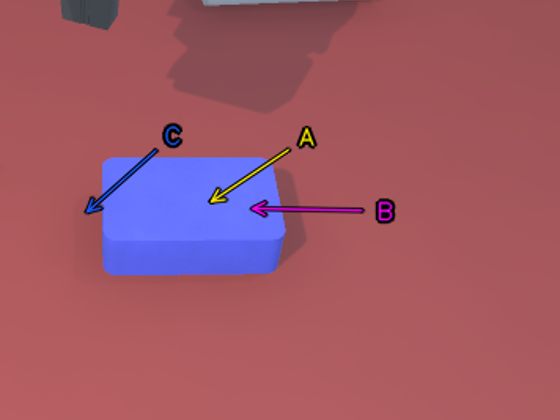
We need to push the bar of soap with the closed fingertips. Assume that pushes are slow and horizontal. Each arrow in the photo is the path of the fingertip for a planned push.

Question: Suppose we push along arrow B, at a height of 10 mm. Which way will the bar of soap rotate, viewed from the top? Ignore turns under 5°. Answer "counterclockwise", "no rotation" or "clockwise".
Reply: no rotation
